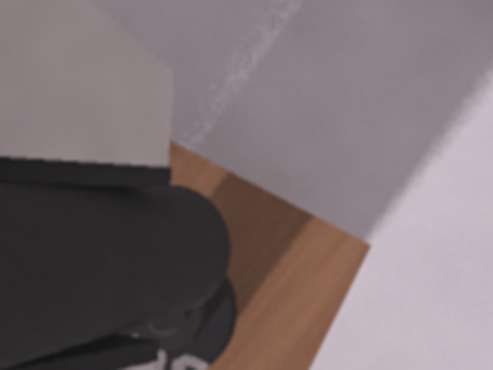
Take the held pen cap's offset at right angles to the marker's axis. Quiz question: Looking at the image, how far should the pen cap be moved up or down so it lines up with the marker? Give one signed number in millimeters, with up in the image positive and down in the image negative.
-6.0 mm

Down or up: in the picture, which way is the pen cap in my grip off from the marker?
up

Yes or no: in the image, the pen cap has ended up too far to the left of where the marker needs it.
No

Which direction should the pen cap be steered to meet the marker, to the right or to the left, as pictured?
It should be steered to the left.

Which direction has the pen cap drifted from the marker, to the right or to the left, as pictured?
It has drifted to the right.

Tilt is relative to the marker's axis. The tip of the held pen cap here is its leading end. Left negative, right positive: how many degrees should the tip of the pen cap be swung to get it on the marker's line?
-18°

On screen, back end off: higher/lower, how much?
Lower, 5°

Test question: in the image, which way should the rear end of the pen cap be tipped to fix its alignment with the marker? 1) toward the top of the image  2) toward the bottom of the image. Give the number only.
1
